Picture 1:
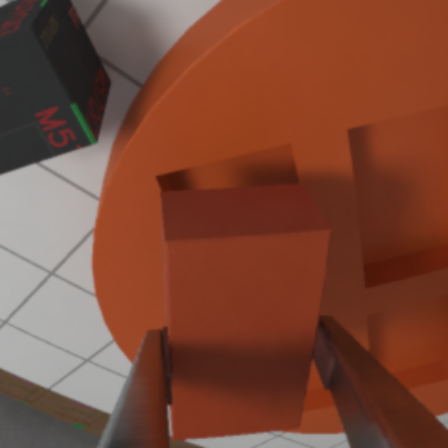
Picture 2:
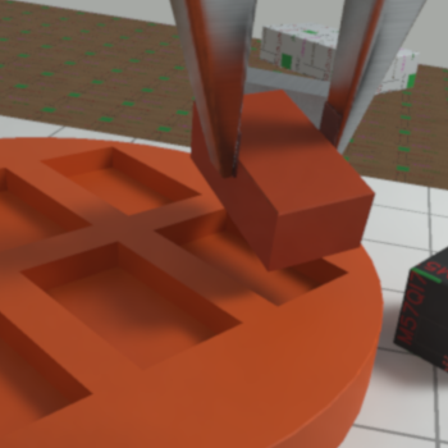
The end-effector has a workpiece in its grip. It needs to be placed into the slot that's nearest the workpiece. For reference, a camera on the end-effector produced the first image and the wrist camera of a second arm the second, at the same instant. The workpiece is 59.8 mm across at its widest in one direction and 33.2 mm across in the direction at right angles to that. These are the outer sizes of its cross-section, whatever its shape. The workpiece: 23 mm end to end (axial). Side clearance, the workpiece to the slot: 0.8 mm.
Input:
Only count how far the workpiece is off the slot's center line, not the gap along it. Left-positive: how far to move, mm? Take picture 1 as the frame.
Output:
-6.5 mm
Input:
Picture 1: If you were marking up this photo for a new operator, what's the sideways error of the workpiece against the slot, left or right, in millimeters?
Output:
Left, 6.5 mm
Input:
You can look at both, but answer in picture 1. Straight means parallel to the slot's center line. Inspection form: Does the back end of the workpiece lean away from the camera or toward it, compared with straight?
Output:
The back end leans 13° toward the camera.
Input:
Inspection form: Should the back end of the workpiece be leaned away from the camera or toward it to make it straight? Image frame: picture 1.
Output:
The back end should be leaned 13° away from the camera.
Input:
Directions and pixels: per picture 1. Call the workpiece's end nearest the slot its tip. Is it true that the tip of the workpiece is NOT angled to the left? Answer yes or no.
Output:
no
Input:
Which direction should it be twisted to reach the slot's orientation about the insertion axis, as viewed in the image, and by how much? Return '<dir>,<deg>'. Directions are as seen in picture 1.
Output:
counterclockwise,16
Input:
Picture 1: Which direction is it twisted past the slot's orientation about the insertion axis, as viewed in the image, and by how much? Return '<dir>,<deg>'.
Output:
clockwise,16
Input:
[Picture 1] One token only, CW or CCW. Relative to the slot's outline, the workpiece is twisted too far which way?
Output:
CW
